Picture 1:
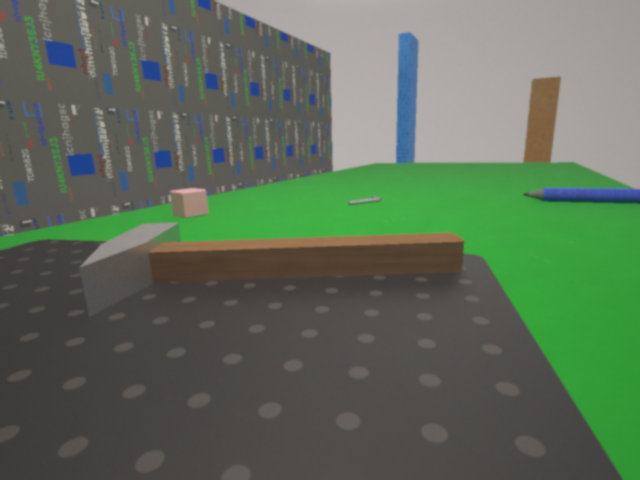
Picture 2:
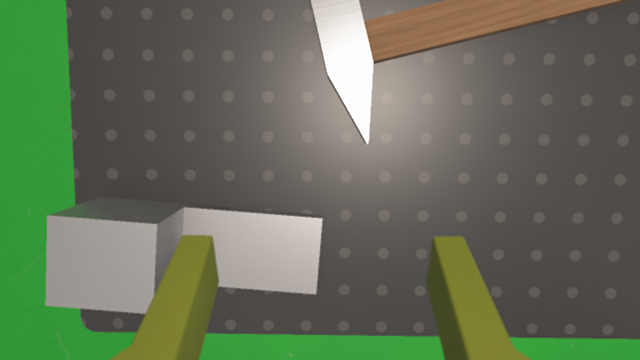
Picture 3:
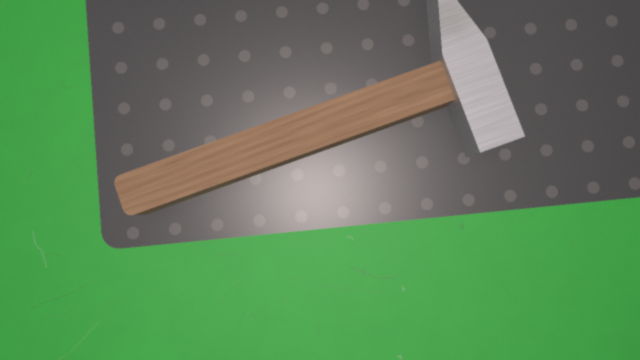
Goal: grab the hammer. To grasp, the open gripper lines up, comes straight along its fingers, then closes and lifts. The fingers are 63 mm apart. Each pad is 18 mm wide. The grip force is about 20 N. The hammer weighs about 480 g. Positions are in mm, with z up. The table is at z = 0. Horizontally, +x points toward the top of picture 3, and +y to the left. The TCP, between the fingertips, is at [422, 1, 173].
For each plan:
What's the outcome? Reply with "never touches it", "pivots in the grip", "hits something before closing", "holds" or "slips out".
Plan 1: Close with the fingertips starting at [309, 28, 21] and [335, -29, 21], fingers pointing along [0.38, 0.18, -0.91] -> holds
